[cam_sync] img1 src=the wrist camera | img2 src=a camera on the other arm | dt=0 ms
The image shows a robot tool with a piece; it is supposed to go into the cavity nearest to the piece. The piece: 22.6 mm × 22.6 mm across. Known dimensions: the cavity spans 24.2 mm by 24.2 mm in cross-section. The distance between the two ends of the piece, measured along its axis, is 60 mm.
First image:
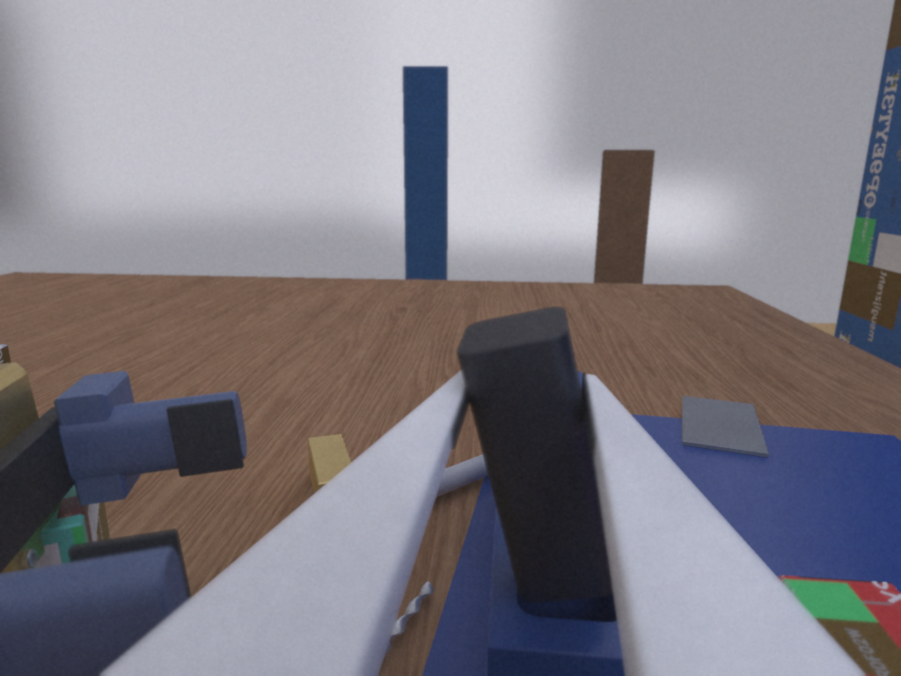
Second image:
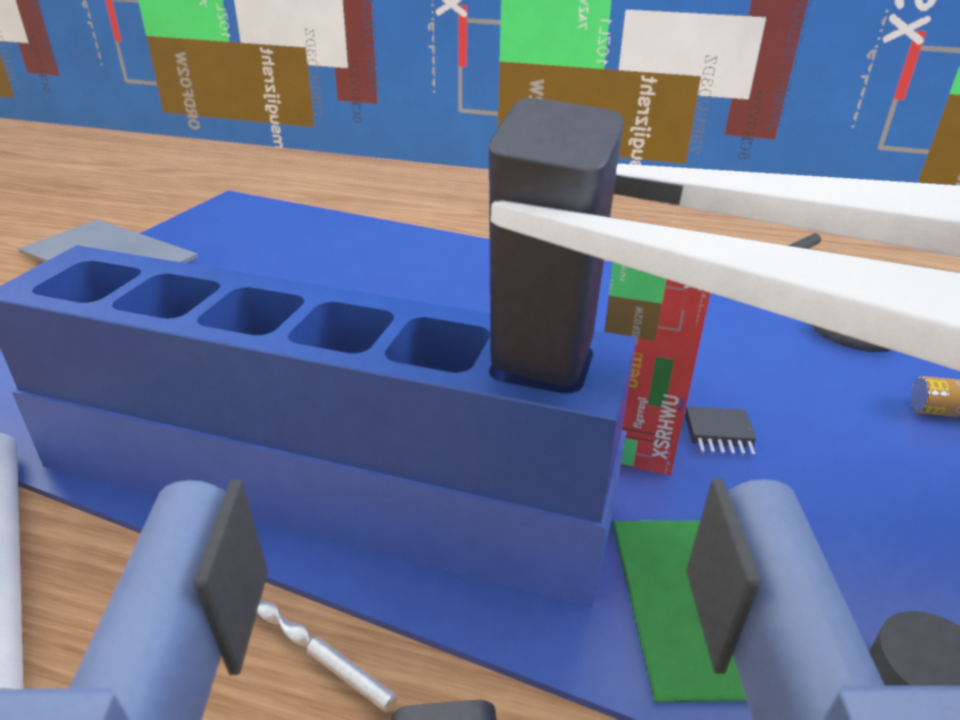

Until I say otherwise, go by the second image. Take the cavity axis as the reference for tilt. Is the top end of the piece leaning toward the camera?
Yes

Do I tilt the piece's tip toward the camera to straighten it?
Yes.

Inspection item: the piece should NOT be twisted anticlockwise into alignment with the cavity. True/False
False
